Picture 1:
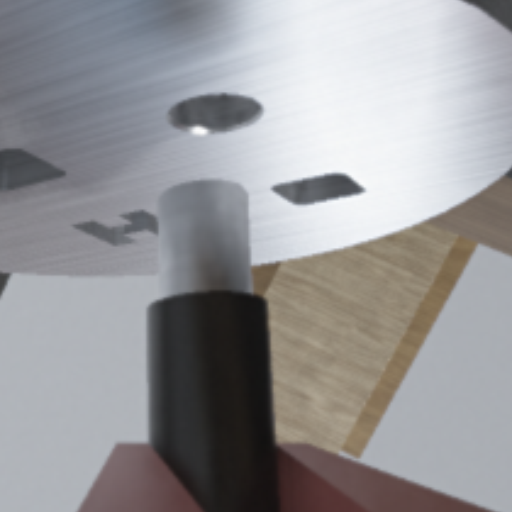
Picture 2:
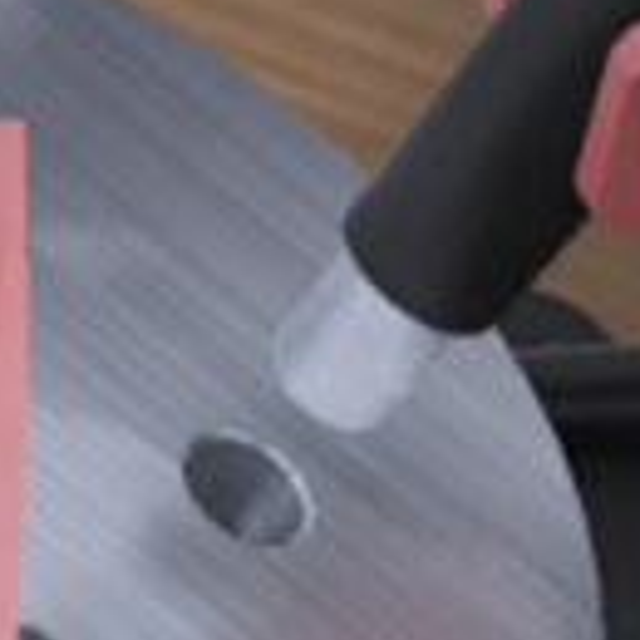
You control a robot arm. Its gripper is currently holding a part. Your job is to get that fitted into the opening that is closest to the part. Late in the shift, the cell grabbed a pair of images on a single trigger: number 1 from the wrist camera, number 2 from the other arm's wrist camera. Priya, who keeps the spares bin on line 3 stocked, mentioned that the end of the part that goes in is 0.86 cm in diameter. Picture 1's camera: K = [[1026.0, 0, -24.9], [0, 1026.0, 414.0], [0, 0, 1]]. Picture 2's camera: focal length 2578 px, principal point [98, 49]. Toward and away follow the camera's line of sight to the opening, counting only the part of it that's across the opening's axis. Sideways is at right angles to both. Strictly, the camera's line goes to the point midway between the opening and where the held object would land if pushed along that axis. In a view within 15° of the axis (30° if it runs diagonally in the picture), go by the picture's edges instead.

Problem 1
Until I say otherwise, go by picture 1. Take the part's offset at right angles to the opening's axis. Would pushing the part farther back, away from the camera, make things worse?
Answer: No

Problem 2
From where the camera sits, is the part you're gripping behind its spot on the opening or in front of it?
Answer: In front

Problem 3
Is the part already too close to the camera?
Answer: Yes

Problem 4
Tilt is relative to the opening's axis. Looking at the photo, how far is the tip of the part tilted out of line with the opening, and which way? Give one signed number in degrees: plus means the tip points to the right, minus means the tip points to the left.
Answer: -2.1°

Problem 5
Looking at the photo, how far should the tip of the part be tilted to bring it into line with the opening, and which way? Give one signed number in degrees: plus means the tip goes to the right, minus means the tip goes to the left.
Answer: 2.1°

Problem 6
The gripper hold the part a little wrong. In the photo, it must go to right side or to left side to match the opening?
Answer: Right side

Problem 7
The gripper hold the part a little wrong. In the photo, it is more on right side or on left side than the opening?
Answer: Left side

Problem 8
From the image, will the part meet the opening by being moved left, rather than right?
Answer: No
